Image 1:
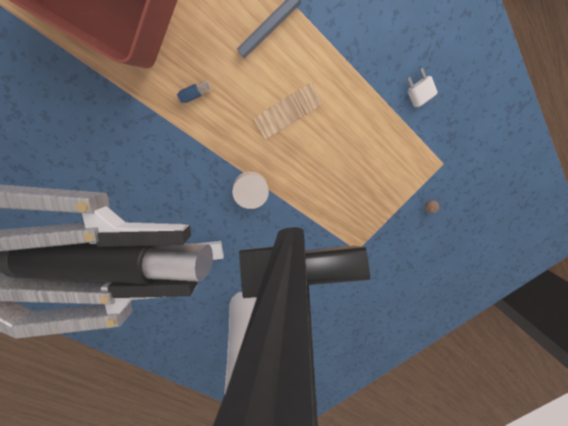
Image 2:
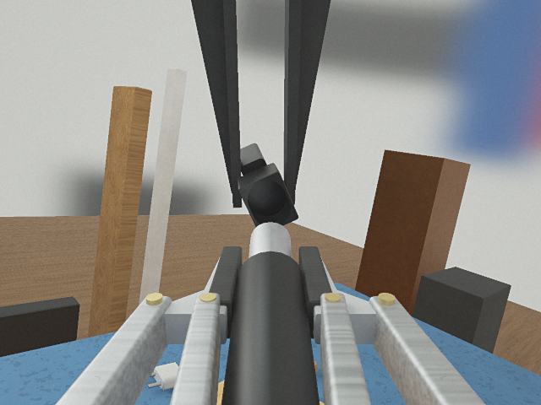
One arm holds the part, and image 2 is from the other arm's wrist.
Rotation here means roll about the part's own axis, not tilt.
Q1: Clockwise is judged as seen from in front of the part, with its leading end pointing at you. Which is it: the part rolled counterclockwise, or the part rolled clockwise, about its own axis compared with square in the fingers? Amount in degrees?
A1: 23° counterclockwise

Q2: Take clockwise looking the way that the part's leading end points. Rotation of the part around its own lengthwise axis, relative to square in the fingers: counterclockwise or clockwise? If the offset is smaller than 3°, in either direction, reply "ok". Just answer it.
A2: Clockwise

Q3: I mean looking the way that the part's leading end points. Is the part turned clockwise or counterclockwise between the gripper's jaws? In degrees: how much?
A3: 23° clockwise
